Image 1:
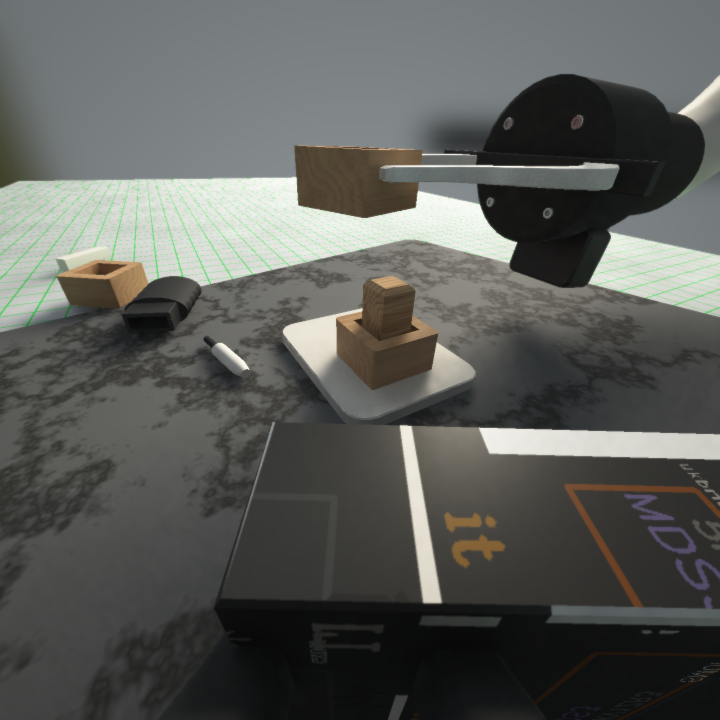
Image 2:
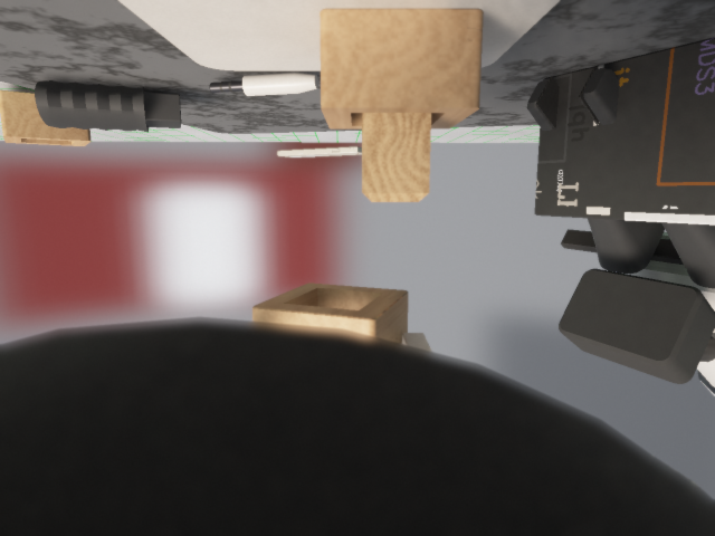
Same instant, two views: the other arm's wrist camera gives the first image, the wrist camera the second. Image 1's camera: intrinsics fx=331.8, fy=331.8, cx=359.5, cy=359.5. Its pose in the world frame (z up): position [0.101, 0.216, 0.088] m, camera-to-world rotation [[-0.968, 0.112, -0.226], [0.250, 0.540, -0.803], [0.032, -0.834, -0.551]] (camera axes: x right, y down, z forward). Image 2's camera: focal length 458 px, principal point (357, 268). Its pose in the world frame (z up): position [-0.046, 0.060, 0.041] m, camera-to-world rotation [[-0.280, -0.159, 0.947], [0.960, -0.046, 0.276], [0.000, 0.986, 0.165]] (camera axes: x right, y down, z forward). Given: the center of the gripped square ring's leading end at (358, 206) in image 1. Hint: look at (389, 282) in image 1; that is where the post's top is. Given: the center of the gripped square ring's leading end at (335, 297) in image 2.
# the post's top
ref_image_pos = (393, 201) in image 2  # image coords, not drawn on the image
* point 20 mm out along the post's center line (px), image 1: (394, 227)
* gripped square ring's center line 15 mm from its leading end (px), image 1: (359, 158)
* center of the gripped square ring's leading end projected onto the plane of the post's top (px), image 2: (335, 200)
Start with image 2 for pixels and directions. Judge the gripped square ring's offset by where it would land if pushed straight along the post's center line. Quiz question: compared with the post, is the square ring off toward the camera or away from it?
Away from it
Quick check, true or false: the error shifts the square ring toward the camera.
False
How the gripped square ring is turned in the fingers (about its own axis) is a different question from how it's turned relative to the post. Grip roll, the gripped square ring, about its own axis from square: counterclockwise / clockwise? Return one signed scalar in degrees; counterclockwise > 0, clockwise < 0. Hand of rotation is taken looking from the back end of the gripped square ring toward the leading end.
20
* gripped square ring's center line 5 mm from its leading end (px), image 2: (336, 316)
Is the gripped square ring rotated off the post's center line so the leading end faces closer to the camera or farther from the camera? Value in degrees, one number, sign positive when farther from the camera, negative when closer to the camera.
0
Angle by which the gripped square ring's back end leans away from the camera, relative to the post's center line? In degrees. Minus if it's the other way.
0
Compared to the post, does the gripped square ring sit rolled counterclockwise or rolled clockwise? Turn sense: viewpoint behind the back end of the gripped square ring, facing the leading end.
counterclockwise
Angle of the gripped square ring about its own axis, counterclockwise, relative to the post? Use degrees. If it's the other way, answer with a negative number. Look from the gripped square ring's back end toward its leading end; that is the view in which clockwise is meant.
20
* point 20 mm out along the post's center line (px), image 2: (392, 283)
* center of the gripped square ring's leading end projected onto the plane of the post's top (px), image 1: (356, 273)
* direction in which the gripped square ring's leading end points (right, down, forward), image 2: [0.00, -0.99, -0.17]
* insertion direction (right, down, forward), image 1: [-0.03, 0.83, 0.55]
